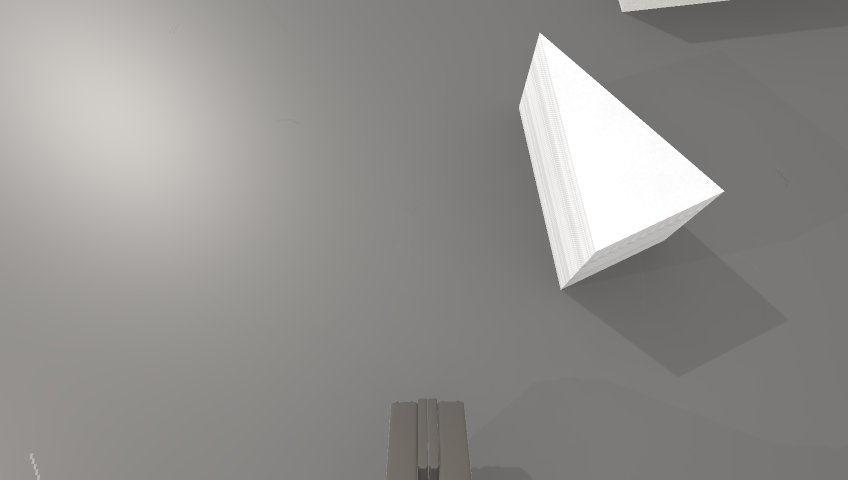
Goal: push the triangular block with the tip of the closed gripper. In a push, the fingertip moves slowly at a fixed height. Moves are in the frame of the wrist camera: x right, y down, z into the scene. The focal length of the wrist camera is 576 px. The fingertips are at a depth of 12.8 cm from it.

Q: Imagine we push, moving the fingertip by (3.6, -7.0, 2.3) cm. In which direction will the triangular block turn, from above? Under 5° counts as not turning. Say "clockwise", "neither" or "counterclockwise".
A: clockwise

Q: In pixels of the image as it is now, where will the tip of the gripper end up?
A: (563, 140)

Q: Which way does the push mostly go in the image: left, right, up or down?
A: up
